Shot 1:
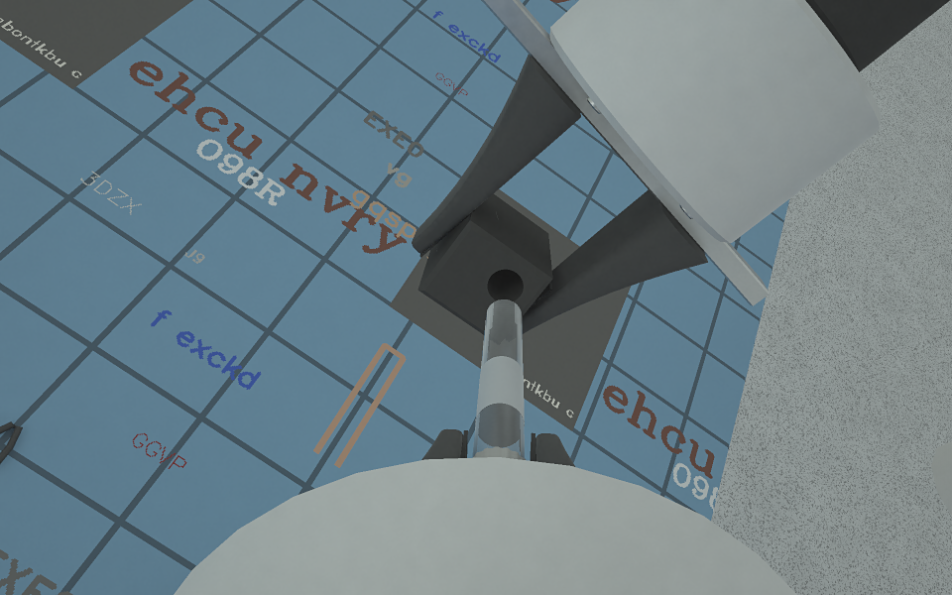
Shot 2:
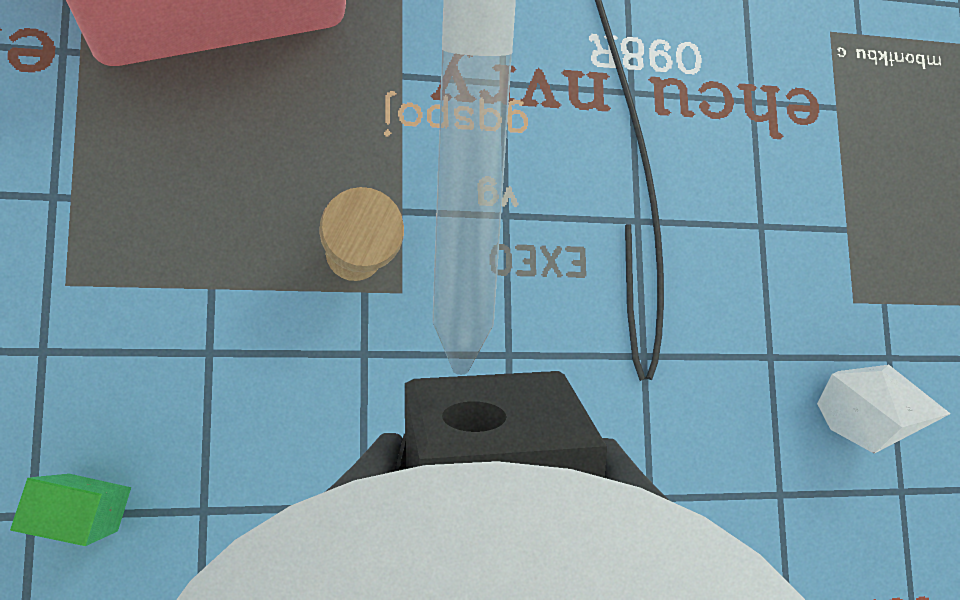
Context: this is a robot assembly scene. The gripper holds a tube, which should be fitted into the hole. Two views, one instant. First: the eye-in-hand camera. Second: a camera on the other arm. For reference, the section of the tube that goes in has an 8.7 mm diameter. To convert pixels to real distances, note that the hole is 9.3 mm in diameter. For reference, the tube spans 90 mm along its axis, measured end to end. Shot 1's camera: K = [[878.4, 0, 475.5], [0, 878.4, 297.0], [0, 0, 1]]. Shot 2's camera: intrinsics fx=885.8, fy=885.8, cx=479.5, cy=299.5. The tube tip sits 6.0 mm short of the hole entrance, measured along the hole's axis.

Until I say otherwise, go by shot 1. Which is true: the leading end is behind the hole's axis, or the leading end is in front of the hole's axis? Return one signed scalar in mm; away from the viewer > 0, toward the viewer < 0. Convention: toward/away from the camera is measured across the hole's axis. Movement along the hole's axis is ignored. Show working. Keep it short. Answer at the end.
Shot 1: leading end at (504, 306), hole at (505, 286)
Shot 2: leading end at (460, 371), hole at (474, 416)
Let g be the gap along the axis, d the offset away from shot 1's camera, and s the offset to the right in shot 1
s ≈ 0.0 mm
In shot 1 it looks 4.9 mm out along the axis: 0.35 g + 0.94 d = 4.9
In shot 2 it looks 6.4 mm out along the axis: 0.88 g + 0.34 d - 0.32 s = 6.4
Solving: g = 6.1 mm, d = 2.9 mm
So: 2.9

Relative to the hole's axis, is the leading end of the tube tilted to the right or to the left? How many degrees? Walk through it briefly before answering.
Leading end at (504, 306)
50 mm back along its center line: (501, 386)
If it were straight, that would be at (499, 399)
The difference has a component of 1.2 px to the right
At about 5.08 px/mm, that's 1.2 / 5.08 = 0.2 mm
Its tail end leans asin(0.2 / 50) = 0° that way
So: 0 deg

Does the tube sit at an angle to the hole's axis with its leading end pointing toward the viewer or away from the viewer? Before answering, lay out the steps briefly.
If it were straight, the tube would be seen about 22° from end-on
It's seen about 18° from end-on
Its tail end leans 22 - 18 = 4° toward the viewer, so its leading end points away from the viewer
So: Away
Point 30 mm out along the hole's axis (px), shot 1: (502, 332)
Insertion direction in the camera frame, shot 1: [0.05, -0.36, 0.93]
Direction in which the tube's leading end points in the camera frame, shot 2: [-0.05, 0.92, 0.39]
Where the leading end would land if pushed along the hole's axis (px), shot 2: (460, 408)
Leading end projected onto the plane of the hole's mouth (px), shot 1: (504, 297)

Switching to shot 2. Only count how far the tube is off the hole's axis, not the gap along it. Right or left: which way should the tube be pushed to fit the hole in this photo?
It should be pushed to the right.

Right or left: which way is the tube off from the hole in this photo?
It's off to the left.
